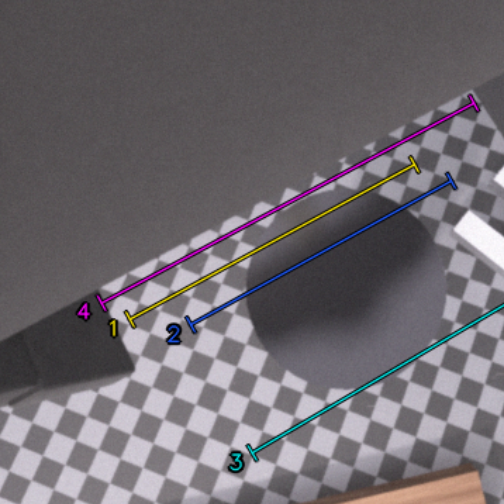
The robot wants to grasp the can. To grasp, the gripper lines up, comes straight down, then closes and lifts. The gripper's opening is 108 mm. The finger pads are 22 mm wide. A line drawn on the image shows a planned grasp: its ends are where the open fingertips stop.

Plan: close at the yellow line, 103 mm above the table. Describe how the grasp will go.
It slips out as the fingers close.
